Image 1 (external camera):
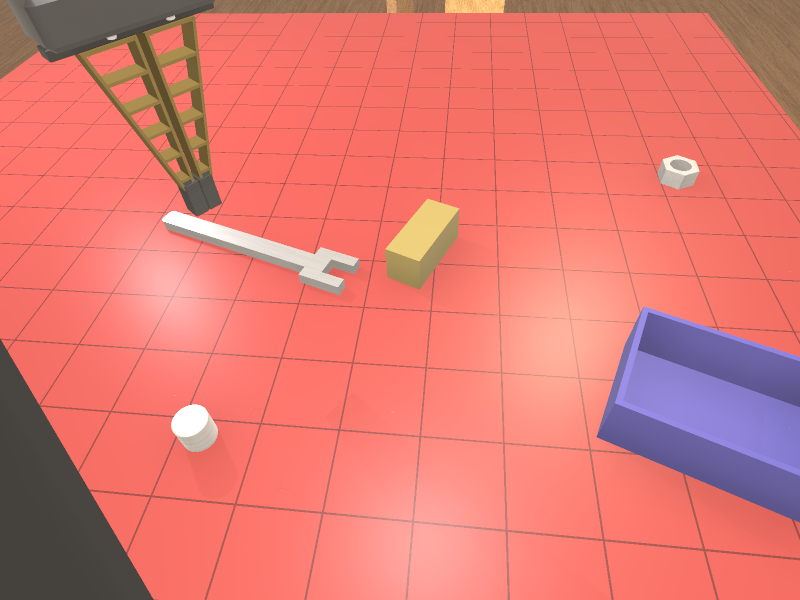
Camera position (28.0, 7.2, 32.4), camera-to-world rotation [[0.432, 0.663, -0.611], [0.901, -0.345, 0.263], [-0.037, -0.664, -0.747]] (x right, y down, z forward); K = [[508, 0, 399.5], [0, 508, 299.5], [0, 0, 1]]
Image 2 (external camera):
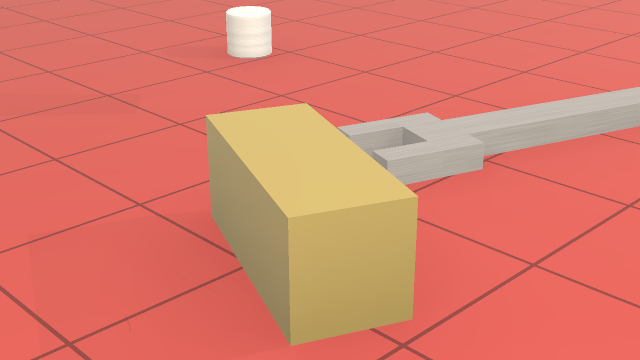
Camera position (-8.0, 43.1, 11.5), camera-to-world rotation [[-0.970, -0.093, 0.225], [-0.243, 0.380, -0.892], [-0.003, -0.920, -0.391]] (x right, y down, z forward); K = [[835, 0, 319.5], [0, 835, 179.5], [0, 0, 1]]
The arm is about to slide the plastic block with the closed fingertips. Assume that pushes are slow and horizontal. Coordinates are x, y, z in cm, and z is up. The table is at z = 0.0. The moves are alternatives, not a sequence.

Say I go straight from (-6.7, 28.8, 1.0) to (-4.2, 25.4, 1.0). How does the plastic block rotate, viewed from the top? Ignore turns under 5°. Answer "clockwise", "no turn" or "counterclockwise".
no turn

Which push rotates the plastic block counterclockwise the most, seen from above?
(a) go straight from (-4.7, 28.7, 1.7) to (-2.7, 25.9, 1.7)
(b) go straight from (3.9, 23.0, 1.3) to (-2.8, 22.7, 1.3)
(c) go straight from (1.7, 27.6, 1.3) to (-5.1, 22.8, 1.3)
(c)
